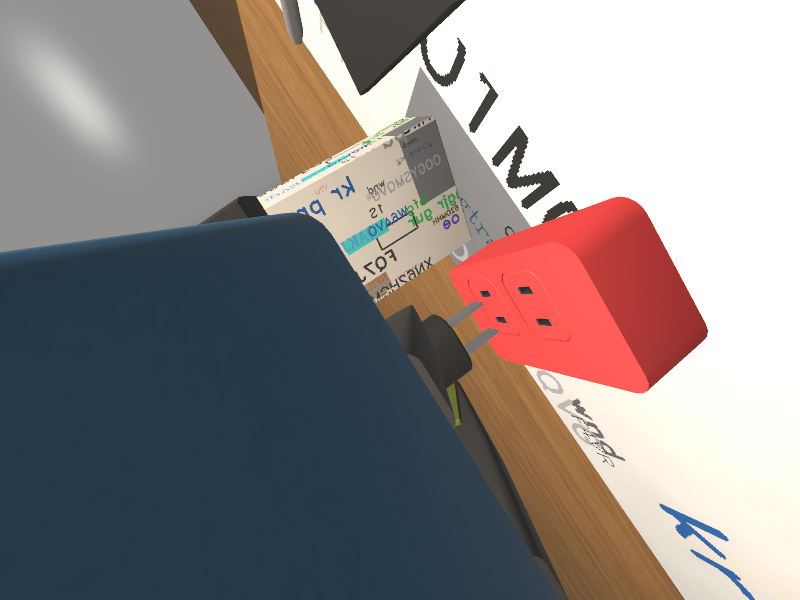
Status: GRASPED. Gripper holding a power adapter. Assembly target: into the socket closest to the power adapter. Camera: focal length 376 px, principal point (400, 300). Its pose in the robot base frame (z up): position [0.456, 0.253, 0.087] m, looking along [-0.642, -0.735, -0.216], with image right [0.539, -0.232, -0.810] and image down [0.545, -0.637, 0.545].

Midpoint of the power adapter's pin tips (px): (486, 316)
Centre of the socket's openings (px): (492, 306)
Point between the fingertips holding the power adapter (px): (428, 353)
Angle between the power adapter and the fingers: 66 degrees
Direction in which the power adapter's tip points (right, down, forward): [0.81, -0.55, 0.21]
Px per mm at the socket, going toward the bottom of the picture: 2.5
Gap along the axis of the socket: 6.7 mm
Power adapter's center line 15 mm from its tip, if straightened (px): (456, 337)
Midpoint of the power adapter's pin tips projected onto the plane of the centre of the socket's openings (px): (499, 306)
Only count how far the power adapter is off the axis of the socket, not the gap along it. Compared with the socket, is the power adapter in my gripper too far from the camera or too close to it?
It's too close to the camera.
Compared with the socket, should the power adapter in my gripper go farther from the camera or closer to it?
It should go farther from the camera.
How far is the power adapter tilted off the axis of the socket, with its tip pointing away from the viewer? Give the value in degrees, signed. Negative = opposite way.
0
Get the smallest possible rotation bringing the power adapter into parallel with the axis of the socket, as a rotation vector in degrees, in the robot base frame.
[0, 0, 0]
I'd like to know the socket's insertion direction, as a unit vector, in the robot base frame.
[0.00, 0.00, -1.00]
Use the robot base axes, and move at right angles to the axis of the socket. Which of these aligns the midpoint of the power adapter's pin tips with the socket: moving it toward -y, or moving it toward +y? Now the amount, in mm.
3.6 mm -y
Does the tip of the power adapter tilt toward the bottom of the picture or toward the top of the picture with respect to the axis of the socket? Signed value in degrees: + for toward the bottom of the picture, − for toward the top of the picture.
0
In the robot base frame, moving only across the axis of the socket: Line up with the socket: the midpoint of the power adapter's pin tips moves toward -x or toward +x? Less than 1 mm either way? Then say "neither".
-x
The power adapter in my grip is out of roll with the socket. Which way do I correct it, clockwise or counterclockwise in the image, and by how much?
Counterclockwise, by 5°.
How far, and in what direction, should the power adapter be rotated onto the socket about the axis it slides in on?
5 degrees counterclockwise
